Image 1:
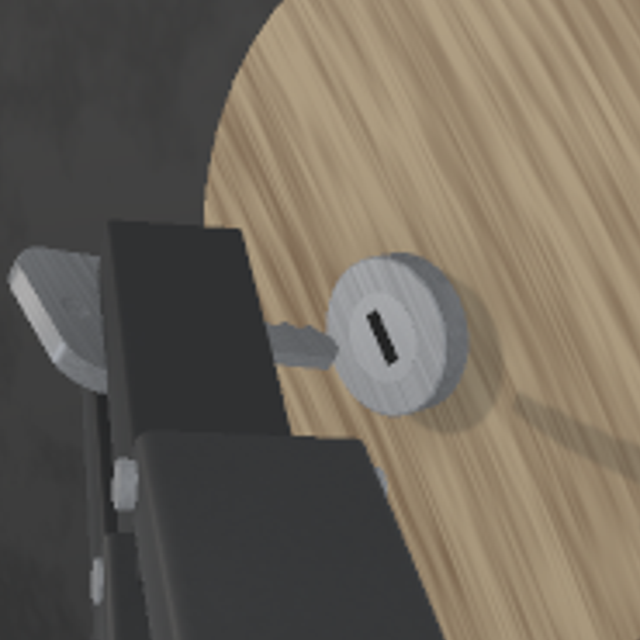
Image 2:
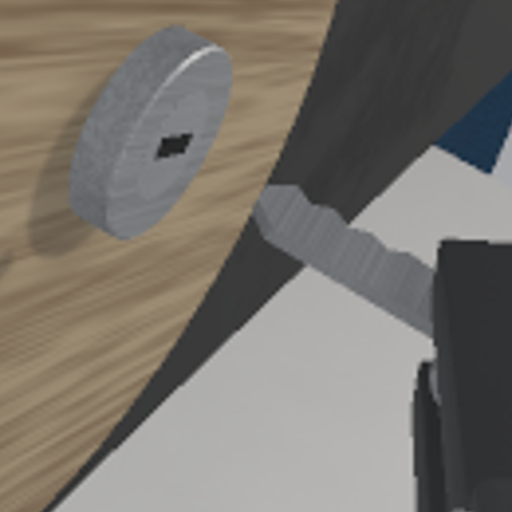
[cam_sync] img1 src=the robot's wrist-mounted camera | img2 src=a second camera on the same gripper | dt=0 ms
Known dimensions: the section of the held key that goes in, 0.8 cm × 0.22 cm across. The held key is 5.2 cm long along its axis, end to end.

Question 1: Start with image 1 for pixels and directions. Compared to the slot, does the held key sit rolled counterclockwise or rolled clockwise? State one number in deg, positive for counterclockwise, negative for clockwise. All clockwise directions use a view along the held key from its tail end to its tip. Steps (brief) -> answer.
Across its tip, its midline runs from [328, 354] to [335, 342]
Matched to the slot, that would run from [327, 351] to [336, 345]
So it's rolled about 27° counterclockwise
So: 27
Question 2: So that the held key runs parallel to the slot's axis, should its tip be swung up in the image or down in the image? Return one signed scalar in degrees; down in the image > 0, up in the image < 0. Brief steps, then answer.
Tip at [331, 348]
50 mm back along its center line: [46, 314]
If it were straight, that would be at [49, 416]
The difference has a component of 100.0 px up in the image
At about 8.07 px/mm, that's 100.0 / 8.07 = 12.4 mm
Its tail end leans asin(12.4 / 50) = 14° that way, so its tip points down in the image
So: -14
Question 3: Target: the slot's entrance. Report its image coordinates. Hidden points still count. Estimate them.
[382, 337]
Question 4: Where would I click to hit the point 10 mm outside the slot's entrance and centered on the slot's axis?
[338, 348]
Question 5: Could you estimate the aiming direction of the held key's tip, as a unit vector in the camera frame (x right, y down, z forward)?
[0.85, 0.11, 0.52]
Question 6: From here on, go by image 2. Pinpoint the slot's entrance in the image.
[173, 145]
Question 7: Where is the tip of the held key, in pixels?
[258, 198]
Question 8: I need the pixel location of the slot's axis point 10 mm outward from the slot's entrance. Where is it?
[246, 186]
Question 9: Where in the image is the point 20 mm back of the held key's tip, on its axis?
[410, 289]
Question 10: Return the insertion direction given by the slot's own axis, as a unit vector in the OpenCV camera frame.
[-0.86, -0.49, 0.17]
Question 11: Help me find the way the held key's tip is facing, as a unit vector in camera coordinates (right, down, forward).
[-0.86, -0.51, -0.08]
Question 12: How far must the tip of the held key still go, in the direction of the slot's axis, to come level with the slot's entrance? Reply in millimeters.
11.8 mm
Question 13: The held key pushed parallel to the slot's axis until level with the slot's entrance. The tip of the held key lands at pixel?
[172, 150]
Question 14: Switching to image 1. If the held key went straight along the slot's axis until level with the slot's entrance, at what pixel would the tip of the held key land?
[384, 335]
